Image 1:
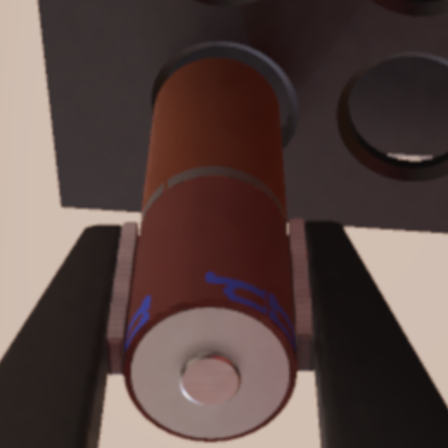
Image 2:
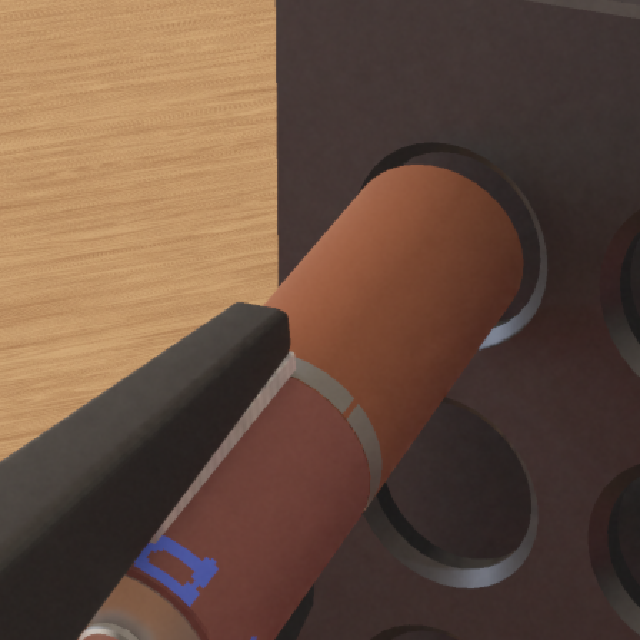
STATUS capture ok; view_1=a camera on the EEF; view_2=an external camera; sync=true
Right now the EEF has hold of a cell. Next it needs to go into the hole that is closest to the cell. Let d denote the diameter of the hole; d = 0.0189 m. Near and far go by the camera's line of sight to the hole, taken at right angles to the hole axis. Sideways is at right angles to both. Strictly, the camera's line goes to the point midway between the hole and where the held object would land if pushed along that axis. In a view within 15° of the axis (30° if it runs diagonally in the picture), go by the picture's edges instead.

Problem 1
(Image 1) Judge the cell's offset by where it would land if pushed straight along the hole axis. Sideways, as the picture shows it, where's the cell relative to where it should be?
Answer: Too far left
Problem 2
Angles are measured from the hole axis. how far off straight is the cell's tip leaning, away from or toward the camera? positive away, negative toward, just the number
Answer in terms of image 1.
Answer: +9°
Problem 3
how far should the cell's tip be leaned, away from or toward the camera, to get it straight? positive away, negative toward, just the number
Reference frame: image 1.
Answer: -9°
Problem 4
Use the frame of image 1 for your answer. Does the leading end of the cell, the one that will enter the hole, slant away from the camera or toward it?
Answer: away
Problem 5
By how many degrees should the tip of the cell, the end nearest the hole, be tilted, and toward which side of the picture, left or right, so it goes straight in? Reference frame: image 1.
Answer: 7° to the right
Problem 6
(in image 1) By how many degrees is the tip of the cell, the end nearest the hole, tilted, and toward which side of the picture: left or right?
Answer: 7° to the left
